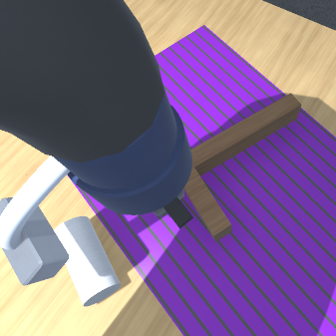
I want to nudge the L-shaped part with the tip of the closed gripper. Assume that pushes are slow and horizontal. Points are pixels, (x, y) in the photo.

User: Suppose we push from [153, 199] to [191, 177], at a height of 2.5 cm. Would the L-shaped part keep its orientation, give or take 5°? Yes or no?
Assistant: Yes
